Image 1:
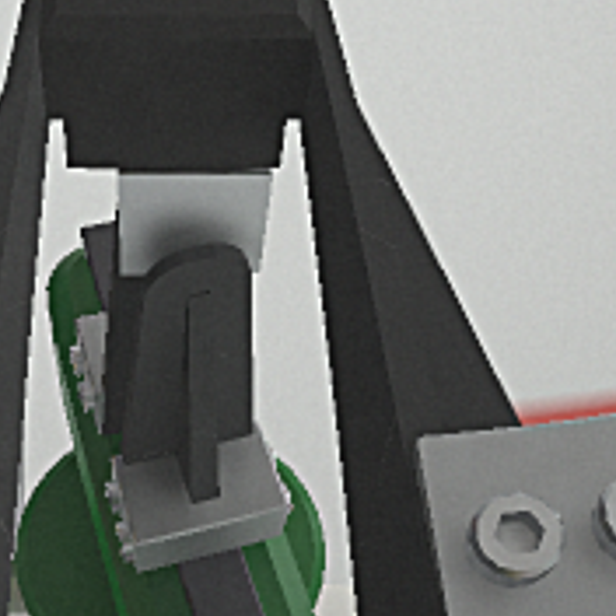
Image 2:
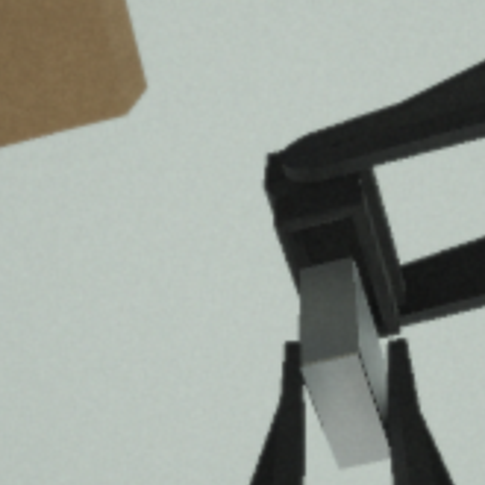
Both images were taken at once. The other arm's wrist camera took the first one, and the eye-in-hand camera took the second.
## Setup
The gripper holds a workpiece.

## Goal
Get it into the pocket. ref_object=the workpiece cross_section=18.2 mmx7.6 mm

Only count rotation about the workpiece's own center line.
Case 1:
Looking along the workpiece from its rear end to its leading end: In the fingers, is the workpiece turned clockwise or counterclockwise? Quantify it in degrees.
15° counterclockwise

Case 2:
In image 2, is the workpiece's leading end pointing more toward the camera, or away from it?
away

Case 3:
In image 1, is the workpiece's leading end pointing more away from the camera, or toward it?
toward
